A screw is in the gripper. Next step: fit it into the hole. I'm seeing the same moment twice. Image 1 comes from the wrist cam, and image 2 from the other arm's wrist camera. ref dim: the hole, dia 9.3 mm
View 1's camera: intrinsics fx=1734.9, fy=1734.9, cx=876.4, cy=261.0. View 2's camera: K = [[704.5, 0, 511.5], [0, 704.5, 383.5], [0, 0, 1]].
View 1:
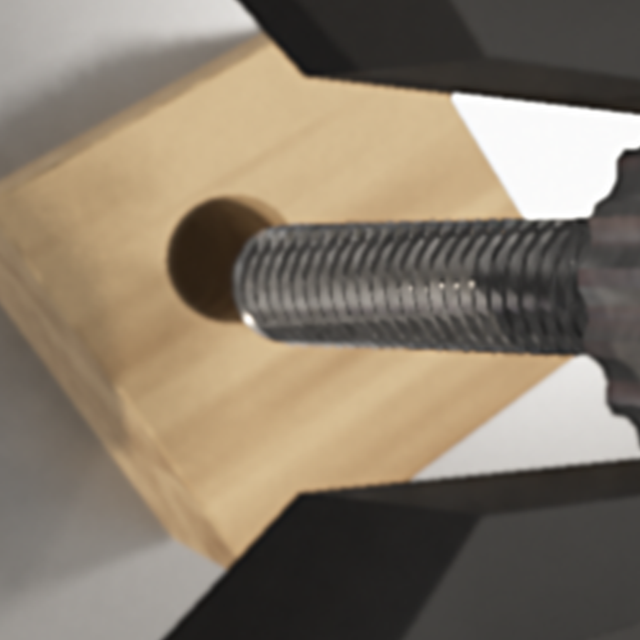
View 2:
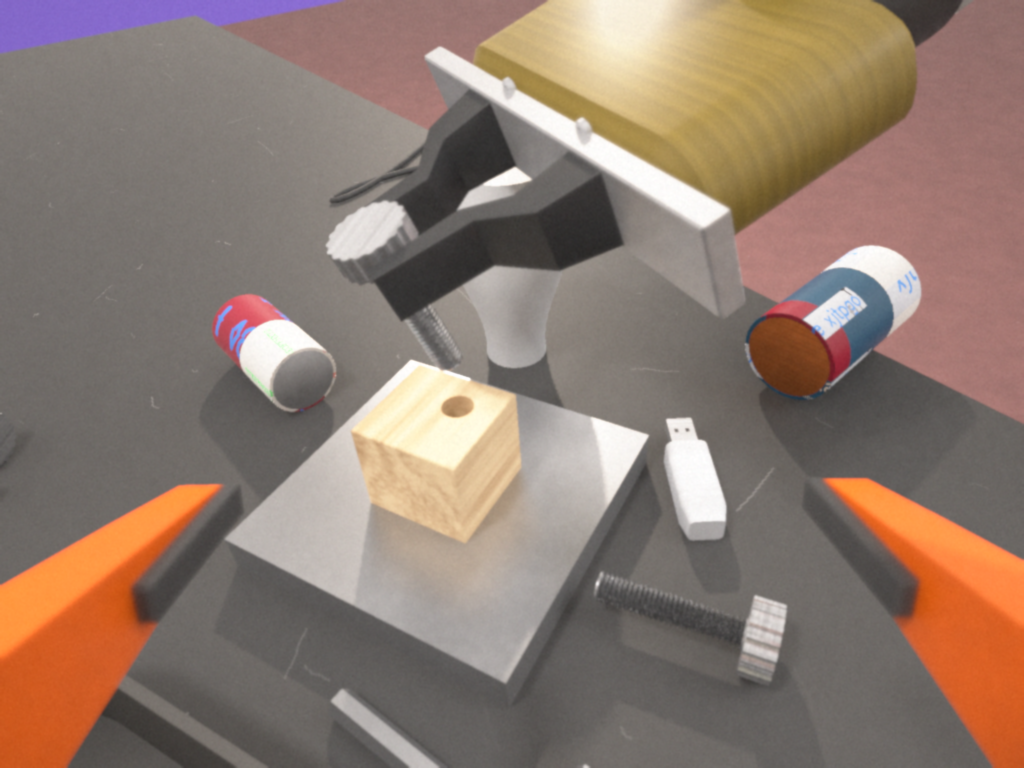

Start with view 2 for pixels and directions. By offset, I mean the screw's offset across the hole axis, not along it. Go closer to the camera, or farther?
Closer.
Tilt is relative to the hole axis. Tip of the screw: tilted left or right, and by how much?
Right by 18°
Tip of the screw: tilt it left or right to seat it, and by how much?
Left by 18°
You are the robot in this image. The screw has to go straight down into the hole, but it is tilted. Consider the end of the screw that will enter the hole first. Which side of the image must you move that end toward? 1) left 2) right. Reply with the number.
1
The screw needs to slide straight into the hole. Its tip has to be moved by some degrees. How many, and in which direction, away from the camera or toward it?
6 degrees, toward the camera.
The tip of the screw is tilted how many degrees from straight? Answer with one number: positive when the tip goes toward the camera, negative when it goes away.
-6°
